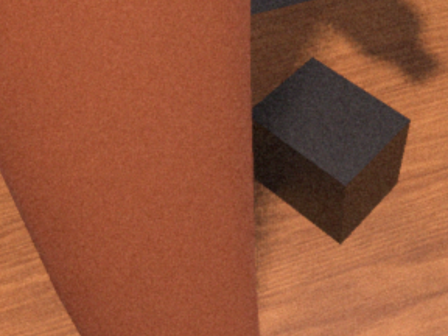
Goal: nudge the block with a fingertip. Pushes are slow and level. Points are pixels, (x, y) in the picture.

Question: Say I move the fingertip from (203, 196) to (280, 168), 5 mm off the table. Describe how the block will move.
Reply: It slides, and turns clockwise by about 15° (seen from above).
